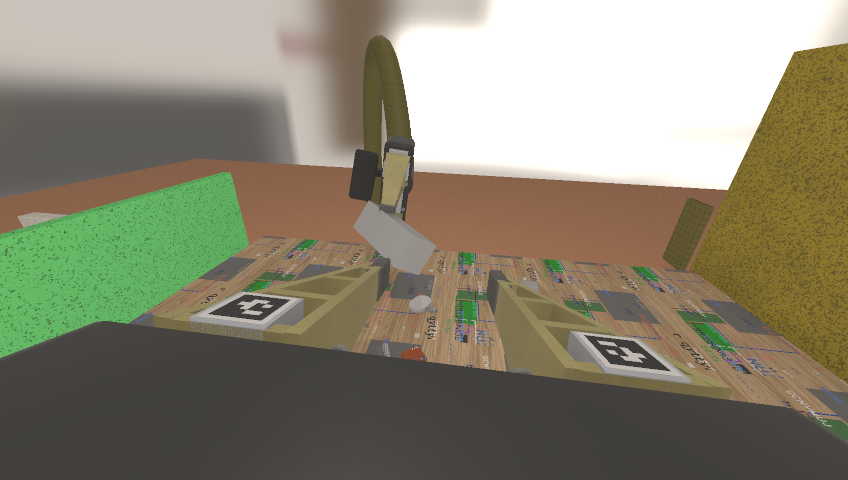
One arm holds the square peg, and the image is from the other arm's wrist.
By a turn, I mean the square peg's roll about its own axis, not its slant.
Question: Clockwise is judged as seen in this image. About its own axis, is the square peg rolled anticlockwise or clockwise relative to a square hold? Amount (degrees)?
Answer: 29.6° clockwise
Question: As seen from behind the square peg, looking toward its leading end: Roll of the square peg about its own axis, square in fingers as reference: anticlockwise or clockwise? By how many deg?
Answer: 29.6° anticlockwise
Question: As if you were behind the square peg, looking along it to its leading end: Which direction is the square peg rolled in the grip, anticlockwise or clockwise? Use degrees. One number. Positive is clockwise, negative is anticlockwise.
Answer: -29.6
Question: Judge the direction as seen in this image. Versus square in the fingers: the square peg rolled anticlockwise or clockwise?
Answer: Clockwise
